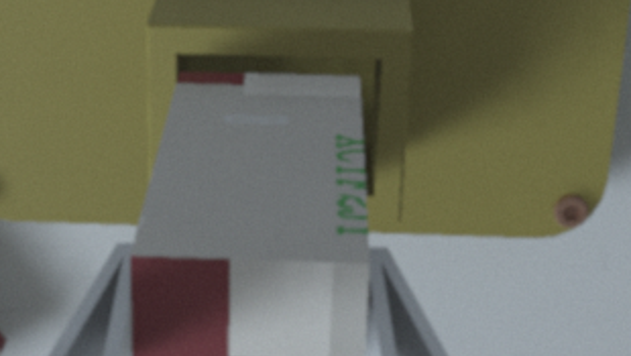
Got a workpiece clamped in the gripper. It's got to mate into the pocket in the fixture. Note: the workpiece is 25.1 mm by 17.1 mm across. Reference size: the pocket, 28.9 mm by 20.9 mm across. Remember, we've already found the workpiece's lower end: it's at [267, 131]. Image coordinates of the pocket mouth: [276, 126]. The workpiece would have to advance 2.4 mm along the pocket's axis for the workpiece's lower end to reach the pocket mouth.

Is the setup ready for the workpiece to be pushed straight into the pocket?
Yes. It's lined up and straight, so slide it straight in.
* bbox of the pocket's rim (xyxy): [175, 53, 382, 196]
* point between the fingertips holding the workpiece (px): [251, 272]
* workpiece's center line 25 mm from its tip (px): [261, 200]
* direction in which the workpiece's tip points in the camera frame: [0.07, -0.45, 0.89]
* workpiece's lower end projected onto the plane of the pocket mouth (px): [268, 125]
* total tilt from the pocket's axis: 0 degrees
